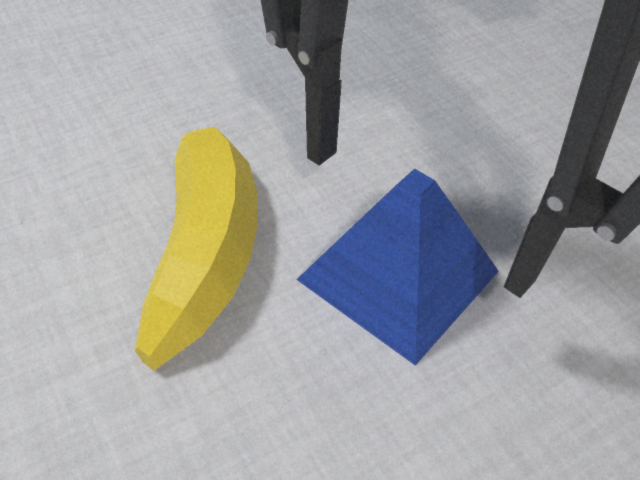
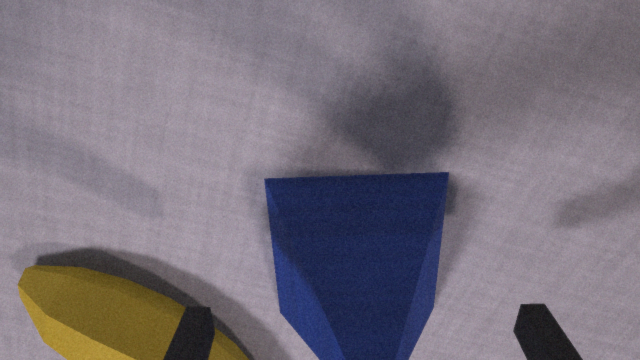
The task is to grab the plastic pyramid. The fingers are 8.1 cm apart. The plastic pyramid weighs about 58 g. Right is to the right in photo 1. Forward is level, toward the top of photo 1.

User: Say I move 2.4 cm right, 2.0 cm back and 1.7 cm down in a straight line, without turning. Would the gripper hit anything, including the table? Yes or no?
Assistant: Yes
